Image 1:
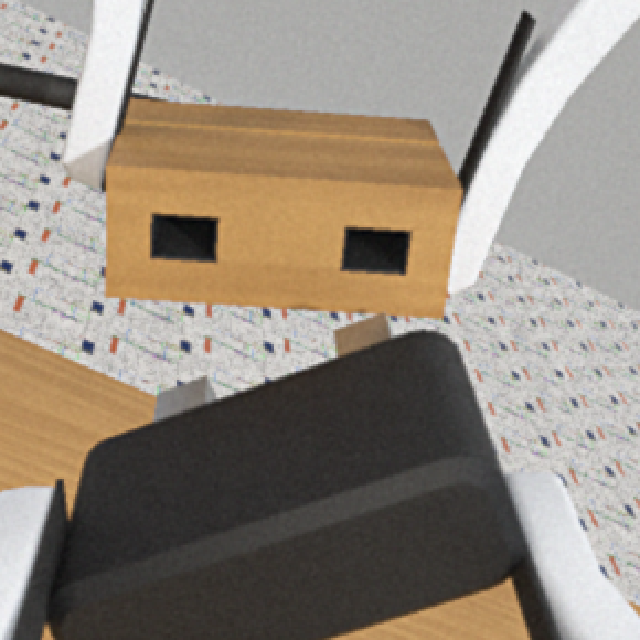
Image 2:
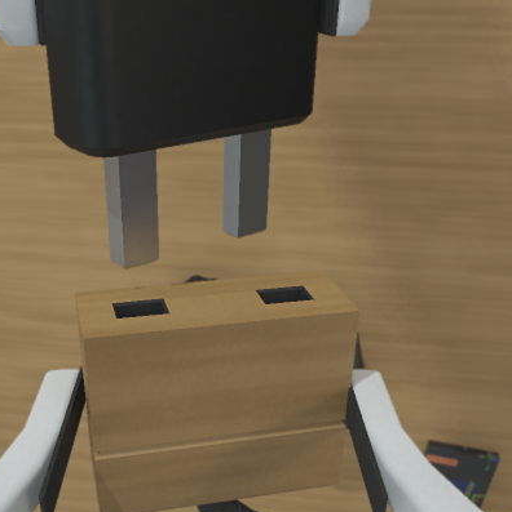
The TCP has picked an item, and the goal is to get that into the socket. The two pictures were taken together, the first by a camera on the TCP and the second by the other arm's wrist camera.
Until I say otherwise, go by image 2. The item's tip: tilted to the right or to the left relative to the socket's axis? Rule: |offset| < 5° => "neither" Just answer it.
neither
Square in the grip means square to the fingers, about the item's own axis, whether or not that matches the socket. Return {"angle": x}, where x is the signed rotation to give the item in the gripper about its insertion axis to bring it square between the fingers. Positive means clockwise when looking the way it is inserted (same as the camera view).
{"angle": 19}
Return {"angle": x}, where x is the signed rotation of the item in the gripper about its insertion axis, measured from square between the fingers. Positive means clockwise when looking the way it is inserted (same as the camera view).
{"angle": -19}
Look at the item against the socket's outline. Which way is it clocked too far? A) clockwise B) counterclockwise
B
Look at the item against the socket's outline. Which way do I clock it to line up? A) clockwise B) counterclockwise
A
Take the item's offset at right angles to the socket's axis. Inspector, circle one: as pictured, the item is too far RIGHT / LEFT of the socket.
Left
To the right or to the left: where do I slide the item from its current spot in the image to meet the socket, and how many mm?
To the right, 3.3 mm
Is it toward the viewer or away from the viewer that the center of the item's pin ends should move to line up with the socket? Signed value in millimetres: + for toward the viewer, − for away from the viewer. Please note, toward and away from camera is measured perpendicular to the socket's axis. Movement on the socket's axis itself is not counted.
+13.1
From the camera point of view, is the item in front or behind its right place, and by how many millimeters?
Behind, 13.1 mm
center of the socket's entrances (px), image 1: [280, 244]
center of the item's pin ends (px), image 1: [275, 365]
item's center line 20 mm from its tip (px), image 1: [278, 443]
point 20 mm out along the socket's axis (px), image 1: [284, 310]
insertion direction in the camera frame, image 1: [-0.01, -0.51, 0.86]
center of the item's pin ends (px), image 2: [192, 246]
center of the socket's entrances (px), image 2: [213, 301]
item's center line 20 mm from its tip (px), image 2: [191, 117]
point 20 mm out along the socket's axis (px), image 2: [214, 166]
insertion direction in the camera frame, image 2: [0.00, 0.86, 0.52]
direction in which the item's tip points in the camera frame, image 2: [-0.01, 0.85, 0.52]
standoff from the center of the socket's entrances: 3.6 mm
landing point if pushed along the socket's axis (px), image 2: [192, 268]
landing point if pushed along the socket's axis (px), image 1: [275, 353]
